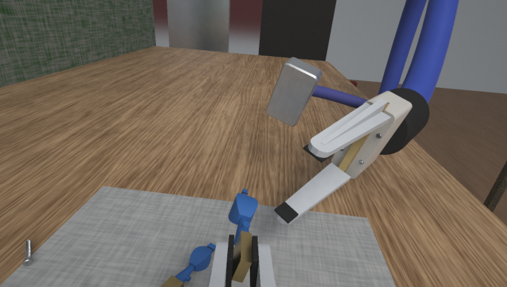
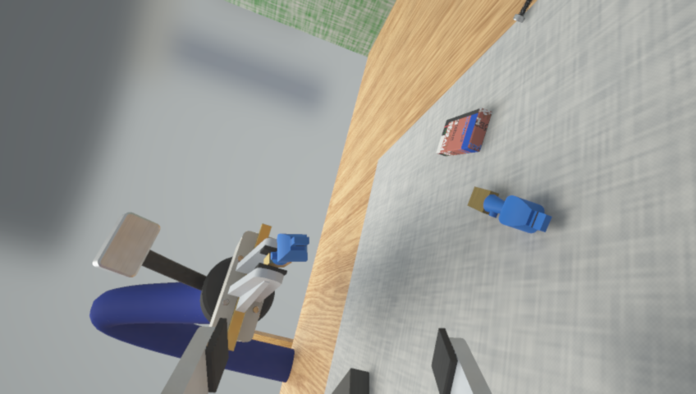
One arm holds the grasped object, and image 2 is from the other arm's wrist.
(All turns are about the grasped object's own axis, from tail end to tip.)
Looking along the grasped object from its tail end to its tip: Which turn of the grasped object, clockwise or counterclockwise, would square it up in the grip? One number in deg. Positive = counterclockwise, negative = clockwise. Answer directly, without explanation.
16
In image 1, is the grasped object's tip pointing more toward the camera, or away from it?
away
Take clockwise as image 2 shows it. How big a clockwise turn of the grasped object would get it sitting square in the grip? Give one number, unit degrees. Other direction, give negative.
16
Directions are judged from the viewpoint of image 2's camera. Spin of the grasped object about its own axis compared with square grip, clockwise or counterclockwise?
counterclockwise
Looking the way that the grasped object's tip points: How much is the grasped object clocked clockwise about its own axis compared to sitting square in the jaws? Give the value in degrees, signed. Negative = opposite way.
16
